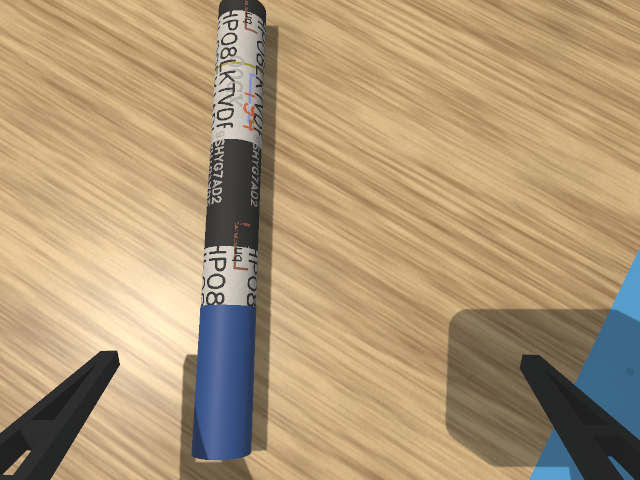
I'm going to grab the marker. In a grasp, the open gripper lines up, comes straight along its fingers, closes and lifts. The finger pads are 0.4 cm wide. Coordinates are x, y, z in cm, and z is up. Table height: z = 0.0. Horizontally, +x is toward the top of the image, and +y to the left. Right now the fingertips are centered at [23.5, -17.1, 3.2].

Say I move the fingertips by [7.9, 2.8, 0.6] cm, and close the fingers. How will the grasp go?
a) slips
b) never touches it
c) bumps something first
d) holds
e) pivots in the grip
b

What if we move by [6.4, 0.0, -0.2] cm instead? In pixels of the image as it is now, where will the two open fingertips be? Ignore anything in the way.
[143, 116] and [496, 119]

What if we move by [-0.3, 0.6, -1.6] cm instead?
[122, 368] and [476, 372]

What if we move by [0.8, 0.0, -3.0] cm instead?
[162, 327] and [477, 330]

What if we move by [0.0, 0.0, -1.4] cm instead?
[141, 356] and [498, 359]
